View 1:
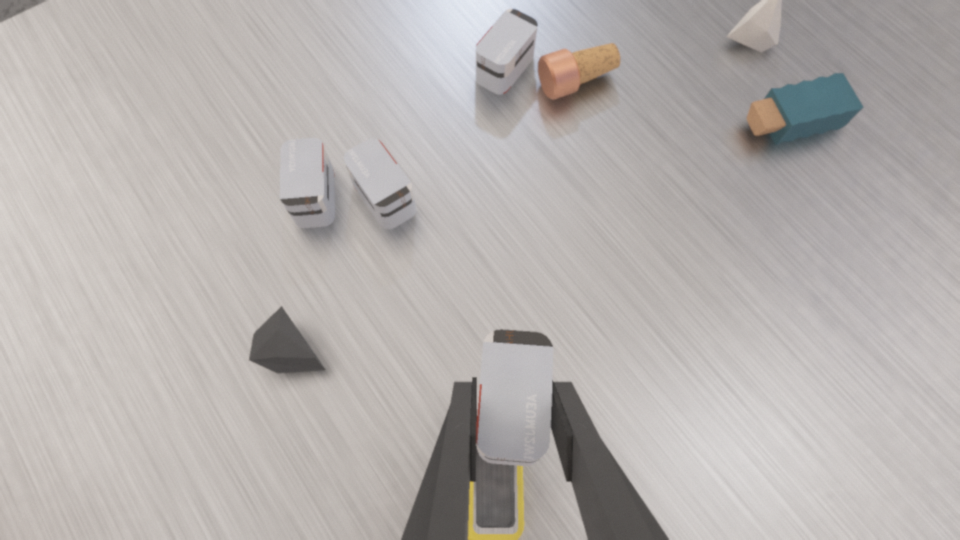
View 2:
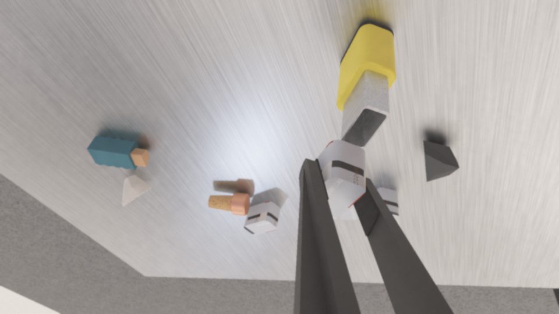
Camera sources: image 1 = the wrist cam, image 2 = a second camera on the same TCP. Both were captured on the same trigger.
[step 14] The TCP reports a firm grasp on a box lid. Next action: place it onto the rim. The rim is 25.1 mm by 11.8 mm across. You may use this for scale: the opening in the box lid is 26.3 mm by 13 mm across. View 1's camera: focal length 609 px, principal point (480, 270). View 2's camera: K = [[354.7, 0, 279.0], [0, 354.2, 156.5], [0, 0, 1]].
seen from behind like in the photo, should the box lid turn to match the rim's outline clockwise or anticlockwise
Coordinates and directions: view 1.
anticlockwise
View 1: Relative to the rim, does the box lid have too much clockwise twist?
Yes.
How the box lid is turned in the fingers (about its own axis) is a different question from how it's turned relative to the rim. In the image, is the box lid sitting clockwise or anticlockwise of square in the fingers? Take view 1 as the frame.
clockwise
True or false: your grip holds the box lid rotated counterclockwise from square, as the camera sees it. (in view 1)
False
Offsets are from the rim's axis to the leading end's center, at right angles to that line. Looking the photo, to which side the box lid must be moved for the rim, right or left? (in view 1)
Left
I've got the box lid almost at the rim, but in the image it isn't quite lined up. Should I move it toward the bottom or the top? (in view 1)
bottom
